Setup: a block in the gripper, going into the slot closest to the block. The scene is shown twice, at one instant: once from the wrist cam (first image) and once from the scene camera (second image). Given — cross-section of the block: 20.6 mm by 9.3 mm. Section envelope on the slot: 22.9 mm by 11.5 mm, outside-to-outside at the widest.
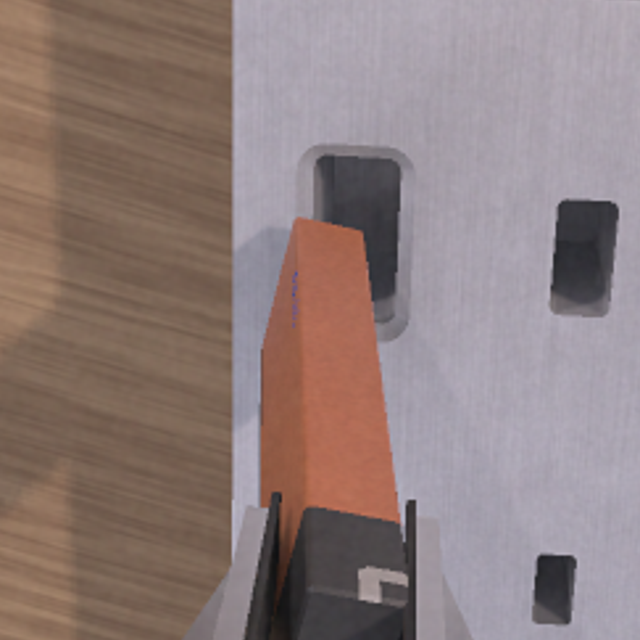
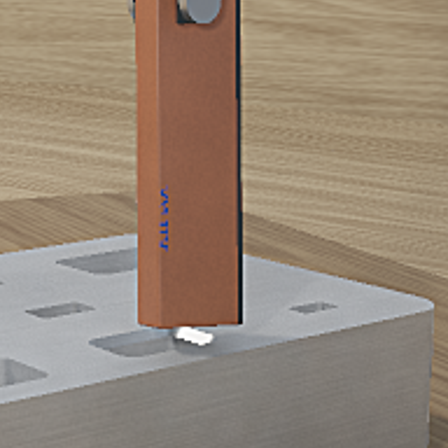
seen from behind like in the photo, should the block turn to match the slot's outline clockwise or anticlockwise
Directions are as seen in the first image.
anticlockwise
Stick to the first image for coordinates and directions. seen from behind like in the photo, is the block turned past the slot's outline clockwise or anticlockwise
clockwise
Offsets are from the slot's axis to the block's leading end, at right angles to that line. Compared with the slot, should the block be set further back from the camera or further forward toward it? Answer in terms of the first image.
Further forward
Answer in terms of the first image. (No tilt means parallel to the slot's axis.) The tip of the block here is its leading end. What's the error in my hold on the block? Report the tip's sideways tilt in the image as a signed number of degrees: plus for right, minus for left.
-8°
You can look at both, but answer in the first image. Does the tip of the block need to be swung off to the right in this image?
Yes.
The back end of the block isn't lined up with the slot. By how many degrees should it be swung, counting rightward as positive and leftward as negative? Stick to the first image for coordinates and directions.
-8°
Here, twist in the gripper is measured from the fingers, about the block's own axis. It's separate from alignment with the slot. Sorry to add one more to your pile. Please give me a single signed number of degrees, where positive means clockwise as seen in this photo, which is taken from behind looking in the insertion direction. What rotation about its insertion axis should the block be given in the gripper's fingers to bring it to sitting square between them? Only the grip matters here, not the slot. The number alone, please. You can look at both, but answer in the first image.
-12
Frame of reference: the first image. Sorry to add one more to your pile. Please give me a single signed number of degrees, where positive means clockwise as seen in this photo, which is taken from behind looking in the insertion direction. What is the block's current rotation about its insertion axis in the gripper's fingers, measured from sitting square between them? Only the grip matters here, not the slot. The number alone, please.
12
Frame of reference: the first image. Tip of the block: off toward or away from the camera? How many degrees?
Toward, 3°
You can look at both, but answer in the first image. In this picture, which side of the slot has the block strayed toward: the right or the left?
It has strayed toward the left.
